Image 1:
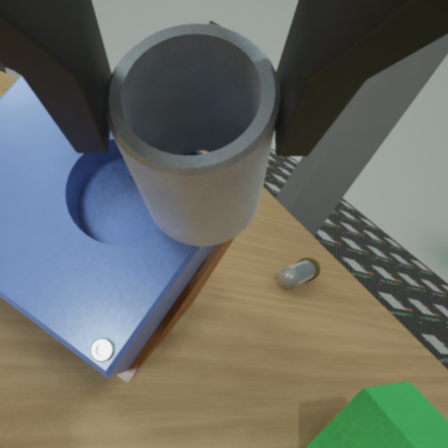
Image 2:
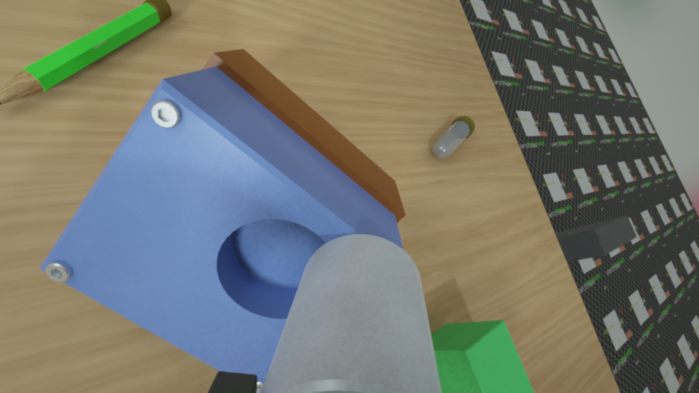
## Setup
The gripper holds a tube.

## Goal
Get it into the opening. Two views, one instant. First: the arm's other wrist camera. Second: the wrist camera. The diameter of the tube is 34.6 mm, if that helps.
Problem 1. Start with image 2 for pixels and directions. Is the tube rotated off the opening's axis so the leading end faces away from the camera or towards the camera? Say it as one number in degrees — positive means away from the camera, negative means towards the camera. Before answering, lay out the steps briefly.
If it were straight, the tube would be seen about 38° from end-on
It's seen about 35° from end-on
Its rear end leans 38 - 35 = 3° towards the camera, so its leading end points away from the camera
Final answer: +3
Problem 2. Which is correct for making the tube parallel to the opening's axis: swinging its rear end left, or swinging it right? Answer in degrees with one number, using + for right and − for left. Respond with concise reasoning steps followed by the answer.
Leading end at (361, 287)
30 mm back along its center line: (354, 369)
If it were straight, that would be at (365, 376)
The difference has a component of 11.3 px left
At about 4.63 px/mm, that's 11.3 / 4.63 = 2.4 mm
Its rear end leans asin(2.4 / 30) = 5° that way, so its leading end points right
Final answer: +5
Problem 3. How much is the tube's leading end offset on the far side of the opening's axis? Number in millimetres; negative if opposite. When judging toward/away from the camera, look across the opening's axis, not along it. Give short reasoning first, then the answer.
Image 2: leading end at (361, 287), opening at (277, 272)
Image 1: leading end at (202, 191), opening at (122, 190)
Let g be the gap along the axis, d the offset away from image 2's camera, and s the offset to the right in image 2
s ≈ 24.8 mm
In image 2 it looks -2.1 mm out along the axis: 0.61 g + 0.78 d - 0.15 s = -2.1
In image 1 it looks -9.4 mm out along the axis: 0.38 g - 0.84 d - 0.38 s = -9.4
Solving: g = 1.7 mm, d = 0.7 mm
Final answer: +0.7
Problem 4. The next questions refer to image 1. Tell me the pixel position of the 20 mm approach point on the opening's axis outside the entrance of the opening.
(110, 163)
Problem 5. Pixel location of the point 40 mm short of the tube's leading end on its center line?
(193, 118)
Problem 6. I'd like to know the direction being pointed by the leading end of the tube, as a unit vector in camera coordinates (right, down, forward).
[0.09, 0.29, 0.95]
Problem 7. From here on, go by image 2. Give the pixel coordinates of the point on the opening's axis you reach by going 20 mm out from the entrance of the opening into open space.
(261, 322)
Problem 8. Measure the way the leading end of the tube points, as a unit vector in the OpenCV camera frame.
[0.08, -0.35, 0.93]
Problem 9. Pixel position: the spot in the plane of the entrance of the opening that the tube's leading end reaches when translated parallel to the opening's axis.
(361, 283)
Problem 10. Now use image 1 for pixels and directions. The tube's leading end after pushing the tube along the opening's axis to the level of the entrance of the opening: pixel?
(202, 193)
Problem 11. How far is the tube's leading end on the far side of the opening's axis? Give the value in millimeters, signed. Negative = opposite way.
-5.2
